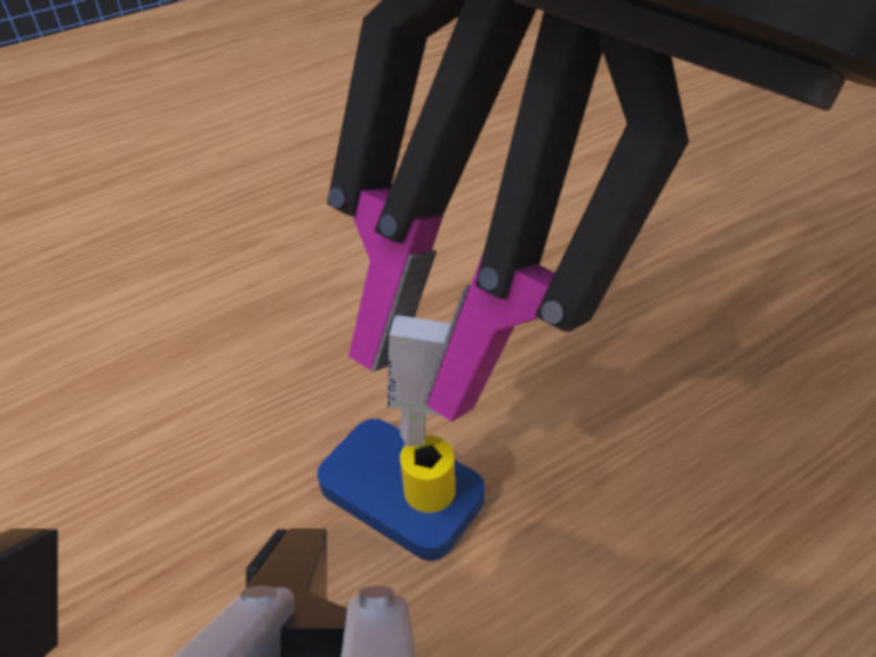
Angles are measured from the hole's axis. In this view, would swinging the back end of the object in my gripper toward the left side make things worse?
No

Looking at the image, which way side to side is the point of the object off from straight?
Left

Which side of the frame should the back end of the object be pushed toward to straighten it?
Left

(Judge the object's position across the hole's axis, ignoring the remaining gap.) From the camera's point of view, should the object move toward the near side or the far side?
Toward the near side.

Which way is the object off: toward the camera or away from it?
Away from the camera, 4 mm.

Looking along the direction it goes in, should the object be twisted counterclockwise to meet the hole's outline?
No.

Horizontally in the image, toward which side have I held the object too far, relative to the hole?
The left.

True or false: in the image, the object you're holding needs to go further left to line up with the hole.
False
